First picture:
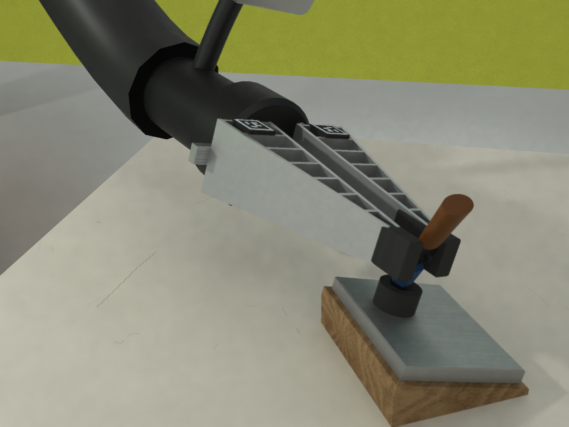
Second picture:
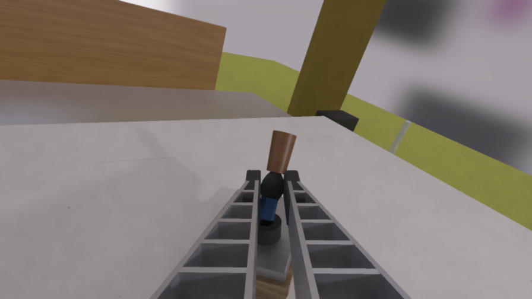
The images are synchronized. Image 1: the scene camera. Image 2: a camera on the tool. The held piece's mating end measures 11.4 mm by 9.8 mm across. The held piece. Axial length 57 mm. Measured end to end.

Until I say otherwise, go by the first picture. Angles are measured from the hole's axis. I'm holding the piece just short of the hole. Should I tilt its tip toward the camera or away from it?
Toward the camera.
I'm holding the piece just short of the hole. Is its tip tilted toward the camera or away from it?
Away from the camera.
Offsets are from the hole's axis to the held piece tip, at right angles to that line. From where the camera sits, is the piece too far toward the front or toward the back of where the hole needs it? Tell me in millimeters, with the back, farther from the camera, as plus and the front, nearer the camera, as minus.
+1 mm
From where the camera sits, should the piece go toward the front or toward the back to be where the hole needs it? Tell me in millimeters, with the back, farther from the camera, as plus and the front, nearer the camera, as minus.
-1 mm
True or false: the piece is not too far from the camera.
False
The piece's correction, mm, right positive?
1 mm
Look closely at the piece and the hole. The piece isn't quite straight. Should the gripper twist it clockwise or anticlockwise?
clockwise
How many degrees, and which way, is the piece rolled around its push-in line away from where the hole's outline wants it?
22° counterclockwise.
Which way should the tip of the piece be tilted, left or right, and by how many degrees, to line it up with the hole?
Right, 13 degrees
